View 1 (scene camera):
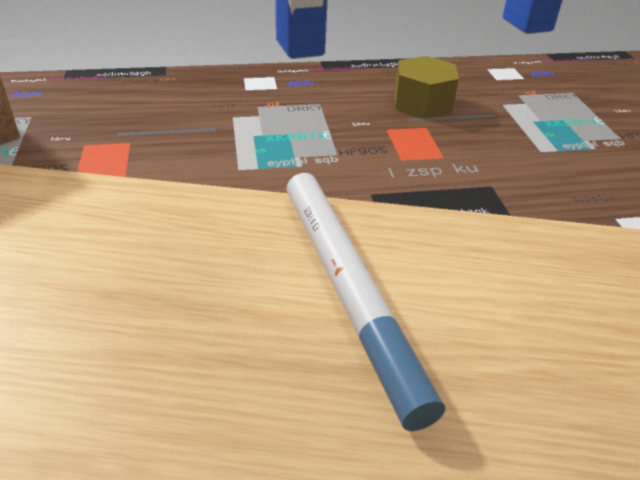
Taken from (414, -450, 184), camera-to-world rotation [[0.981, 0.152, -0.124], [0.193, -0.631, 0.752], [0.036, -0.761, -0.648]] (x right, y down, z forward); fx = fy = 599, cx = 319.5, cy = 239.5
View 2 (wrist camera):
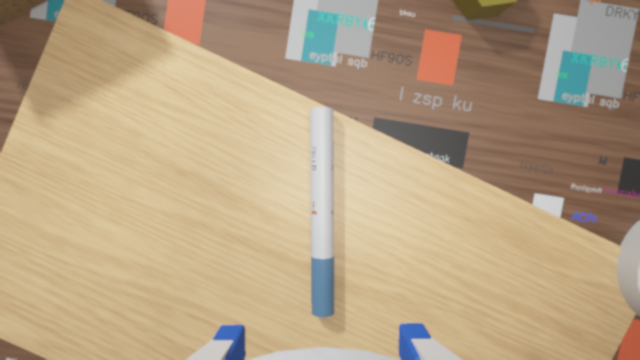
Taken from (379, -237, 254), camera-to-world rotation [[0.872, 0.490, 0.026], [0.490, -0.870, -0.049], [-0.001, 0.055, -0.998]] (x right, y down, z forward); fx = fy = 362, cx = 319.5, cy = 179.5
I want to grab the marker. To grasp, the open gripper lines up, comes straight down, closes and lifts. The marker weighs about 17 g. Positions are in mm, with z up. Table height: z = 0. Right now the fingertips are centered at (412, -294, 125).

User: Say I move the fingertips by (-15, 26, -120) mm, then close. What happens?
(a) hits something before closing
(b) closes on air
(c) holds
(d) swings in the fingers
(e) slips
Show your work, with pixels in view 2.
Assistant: Open fingertips: (279, 212) and (360, 211)
Their height above the table: 5 mm
Way in: clear.
The fingers overlap it by 11 mm from their tips.
Width at the pads: 15 mm
Once gripped, the pads press on it head-on.
Weight: about 17 g
Center of mass: (322, 212), 0 mm horizontally from the middle of where it's gripped
The pads can hold that.
Answer: c

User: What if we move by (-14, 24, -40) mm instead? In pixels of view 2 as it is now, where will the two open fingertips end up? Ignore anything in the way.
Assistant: (261, 241) and (379, 240)

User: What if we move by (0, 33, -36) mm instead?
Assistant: (296, 241) and (417, 240)

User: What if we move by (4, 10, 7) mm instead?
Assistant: (264, 332) and (426, 331)
